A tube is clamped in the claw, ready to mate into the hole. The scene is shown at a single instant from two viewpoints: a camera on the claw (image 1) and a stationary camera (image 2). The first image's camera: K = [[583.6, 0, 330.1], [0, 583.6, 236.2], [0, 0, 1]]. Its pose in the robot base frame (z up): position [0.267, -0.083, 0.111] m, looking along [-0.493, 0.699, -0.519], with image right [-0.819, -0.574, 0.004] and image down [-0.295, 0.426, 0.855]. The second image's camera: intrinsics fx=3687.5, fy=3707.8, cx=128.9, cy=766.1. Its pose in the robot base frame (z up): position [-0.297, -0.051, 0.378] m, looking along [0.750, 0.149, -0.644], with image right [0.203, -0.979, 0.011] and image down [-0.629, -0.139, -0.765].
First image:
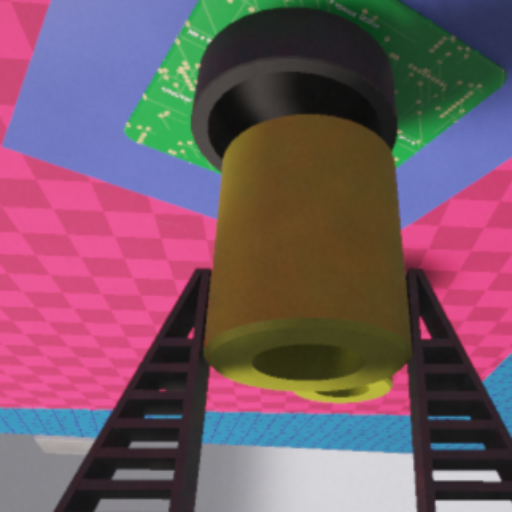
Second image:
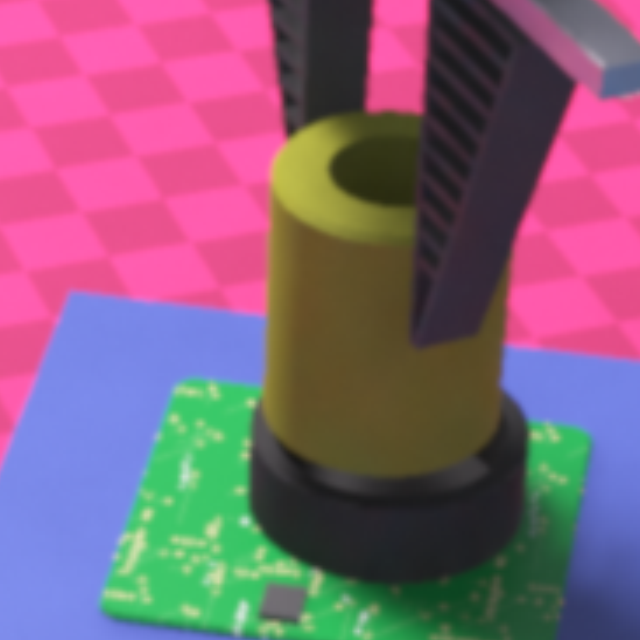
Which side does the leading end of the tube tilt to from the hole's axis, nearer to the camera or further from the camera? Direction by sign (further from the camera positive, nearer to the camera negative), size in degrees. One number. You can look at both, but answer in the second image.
+1

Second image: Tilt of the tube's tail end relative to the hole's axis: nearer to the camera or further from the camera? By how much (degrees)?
1 degree nearer
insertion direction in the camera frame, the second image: [-0.01, 0.76, 0.64]
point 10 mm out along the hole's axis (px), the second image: (393, 377)
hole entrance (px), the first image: (295, 137)

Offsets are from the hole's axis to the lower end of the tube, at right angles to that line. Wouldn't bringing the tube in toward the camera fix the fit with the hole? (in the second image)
No
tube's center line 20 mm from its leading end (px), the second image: (387, 304)
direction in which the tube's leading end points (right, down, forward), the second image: [-0.01, 0.76, 0.65]
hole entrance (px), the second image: (390, 427)
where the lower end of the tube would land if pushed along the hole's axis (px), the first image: (309, 148)
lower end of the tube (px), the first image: (309, 173)
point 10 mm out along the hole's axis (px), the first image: (293, 171)
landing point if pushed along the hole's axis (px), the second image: (378, 442)
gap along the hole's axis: 7.5 mm

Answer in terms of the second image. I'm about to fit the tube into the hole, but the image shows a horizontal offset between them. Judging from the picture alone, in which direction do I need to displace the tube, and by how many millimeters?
Right, 1.8 mm.
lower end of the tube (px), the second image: (380, 405)

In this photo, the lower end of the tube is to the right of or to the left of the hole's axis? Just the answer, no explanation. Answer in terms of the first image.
right

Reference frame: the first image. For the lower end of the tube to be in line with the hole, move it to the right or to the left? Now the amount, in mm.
3.5 mm left
